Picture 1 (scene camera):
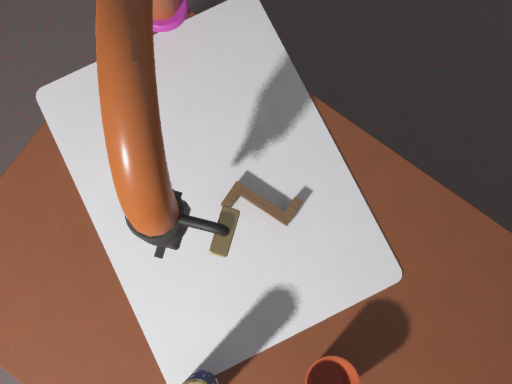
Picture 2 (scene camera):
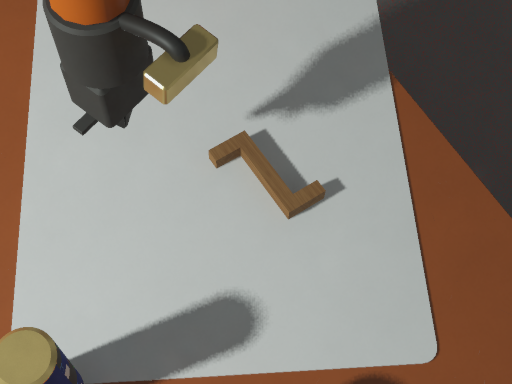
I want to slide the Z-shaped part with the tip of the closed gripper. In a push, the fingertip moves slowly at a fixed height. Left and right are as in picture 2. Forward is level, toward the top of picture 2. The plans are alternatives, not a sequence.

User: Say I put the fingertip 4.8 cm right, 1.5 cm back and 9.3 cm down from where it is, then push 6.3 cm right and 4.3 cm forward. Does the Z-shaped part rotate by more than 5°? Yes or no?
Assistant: Yes

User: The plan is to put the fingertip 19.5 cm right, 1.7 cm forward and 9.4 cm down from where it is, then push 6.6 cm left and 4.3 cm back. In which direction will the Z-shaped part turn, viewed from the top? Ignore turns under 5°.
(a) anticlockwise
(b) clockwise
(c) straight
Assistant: b

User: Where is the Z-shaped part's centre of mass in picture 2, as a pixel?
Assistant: [266, 174]

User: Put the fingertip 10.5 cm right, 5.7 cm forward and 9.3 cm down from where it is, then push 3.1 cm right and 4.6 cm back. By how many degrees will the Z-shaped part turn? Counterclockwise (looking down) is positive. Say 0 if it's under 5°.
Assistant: 0

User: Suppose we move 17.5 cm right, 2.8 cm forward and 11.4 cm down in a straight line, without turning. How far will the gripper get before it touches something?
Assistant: About 15.1 cm

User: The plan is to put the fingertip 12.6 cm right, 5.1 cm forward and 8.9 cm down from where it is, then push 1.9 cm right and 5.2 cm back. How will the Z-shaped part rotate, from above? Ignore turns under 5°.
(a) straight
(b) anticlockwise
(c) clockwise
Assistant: b

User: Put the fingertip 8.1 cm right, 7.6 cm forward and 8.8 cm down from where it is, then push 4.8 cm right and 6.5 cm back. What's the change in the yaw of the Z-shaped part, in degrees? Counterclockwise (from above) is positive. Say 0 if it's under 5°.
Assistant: 0

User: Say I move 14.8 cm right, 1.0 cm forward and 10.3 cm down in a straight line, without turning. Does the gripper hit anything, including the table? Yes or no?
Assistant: Yes

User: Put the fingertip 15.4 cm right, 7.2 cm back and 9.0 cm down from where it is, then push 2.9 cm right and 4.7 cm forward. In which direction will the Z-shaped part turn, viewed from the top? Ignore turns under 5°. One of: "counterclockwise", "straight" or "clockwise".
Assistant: counterclockwise

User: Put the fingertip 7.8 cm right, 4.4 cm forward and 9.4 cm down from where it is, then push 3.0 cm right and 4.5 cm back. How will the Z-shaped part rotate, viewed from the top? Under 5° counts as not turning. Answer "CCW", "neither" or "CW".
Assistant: CCW
